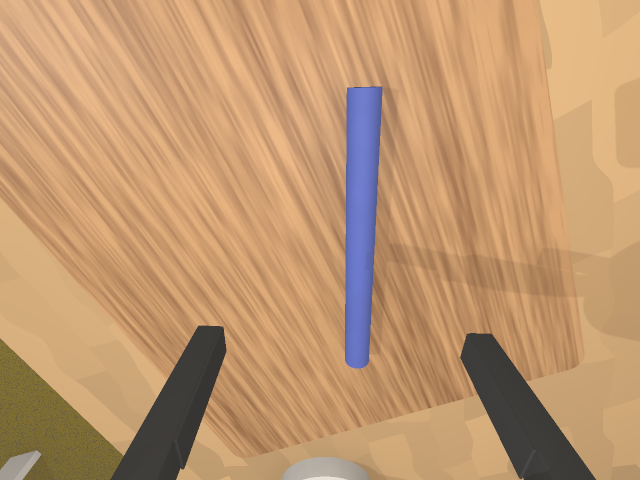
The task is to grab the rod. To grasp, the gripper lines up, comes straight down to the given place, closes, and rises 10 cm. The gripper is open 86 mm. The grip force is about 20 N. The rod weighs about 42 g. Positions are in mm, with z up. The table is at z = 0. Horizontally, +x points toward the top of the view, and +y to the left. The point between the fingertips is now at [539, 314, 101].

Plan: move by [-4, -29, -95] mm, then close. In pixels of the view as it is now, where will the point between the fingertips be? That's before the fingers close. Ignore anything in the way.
[382, 239]

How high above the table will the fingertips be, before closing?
6 mm

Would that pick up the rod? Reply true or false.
true

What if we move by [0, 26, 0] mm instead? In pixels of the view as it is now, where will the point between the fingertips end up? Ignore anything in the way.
[272, 341]

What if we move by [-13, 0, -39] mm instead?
[338, 305]
